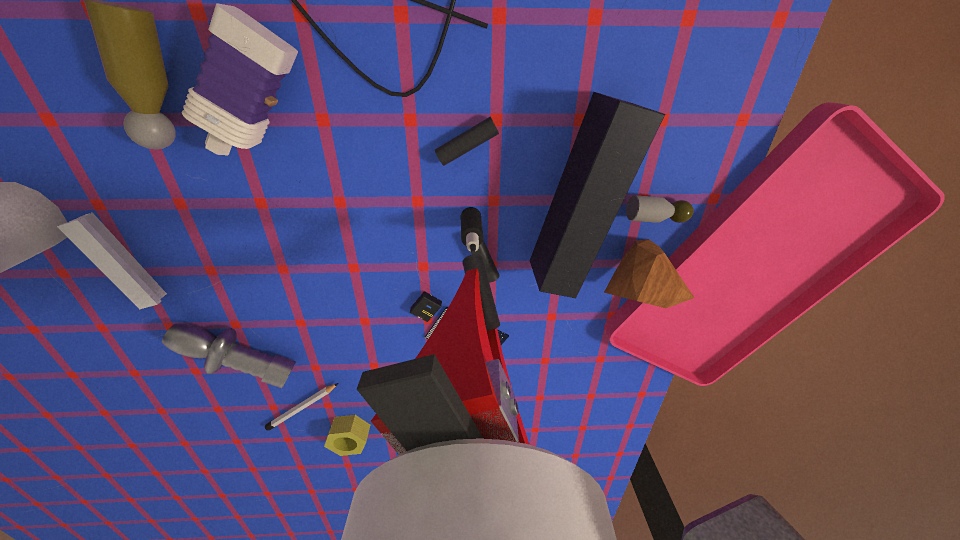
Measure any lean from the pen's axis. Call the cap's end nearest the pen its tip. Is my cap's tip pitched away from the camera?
No.

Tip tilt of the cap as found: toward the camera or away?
As found, the tip is tilted 27° toward the camera.

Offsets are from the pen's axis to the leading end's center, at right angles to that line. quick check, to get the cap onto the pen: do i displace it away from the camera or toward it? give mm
away from the camera, 4.1 mm

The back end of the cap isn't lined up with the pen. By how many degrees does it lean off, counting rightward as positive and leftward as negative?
+9°
